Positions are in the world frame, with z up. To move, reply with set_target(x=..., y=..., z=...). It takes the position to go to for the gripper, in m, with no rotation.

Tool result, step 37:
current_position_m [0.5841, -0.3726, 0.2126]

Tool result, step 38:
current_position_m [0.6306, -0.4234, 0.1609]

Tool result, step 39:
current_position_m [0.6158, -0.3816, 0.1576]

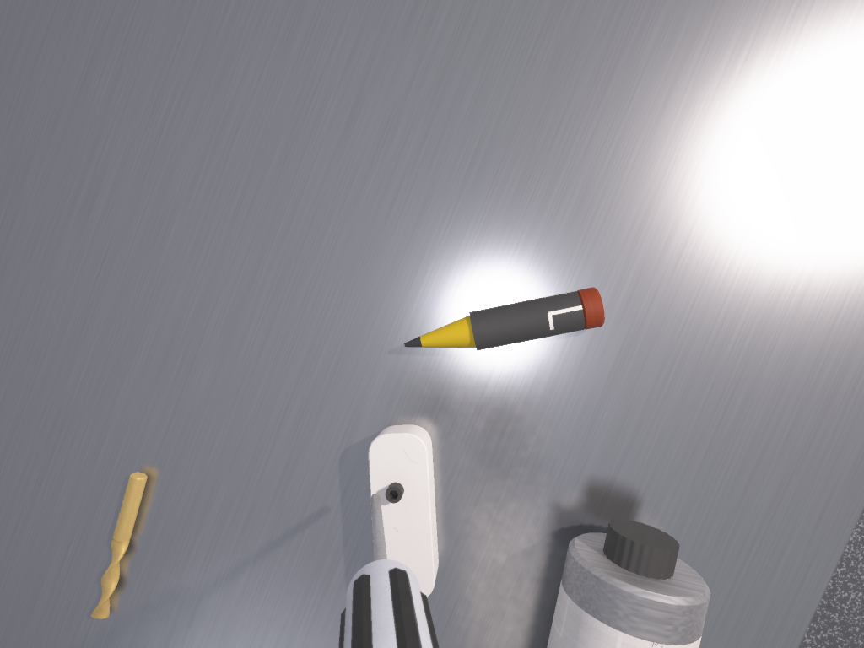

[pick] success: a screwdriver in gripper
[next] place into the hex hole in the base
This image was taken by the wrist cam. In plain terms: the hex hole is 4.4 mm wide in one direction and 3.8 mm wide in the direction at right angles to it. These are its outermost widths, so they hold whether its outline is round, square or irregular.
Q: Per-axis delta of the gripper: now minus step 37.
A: [0.0317, -0.0090, -0.0550]
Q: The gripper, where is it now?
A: [0.6158, -0.3816, 0.1576]
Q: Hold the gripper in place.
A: set_target(x=0.6158, y=-0.3816, z=0.1576)
